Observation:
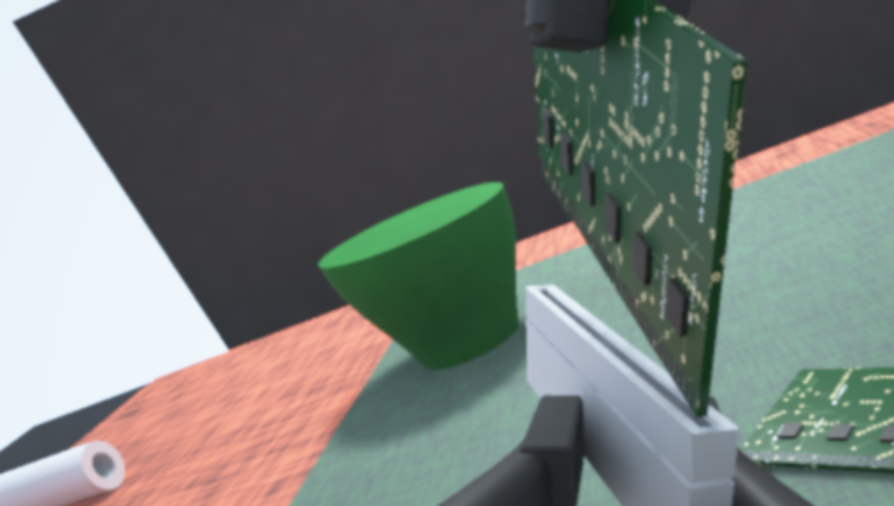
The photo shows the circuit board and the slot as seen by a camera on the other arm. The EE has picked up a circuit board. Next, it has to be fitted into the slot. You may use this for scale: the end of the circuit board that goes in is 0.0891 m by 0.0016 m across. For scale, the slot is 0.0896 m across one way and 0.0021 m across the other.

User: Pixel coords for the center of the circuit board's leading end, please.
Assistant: (604, 265)
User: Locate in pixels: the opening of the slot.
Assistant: (603, 338)
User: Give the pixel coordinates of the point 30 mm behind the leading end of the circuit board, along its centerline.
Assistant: (605, 89)
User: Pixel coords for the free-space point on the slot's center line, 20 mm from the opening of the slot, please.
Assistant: (605, 226)
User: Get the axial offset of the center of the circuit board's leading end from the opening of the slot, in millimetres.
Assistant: 13 mm
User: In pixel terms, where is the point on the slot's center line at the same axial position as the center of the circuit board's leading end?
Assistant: (604, 265)
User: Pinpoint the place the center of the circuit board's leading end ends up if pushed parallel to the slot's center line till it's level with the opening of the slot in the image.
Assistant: (602, 338)
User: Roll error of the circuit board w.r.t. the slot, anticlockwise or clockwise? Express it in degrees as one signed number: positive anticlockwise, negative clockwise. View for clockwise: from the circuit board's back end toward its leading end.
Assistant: -1
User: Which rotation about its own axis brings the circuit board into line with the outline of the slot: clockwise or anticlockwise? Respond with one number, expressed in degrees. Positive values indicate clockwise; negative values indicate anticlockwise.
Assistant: -1
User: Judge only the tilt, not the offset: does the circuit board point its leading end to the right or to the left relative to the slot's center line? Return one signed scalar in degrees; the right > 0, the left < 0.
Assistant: 1
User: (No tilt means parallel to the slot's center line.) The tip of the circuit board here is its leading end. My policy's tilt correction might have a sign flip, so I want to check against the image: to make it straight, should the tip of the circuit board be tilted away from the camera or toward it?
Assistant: The tip should be tilted toward the camera.
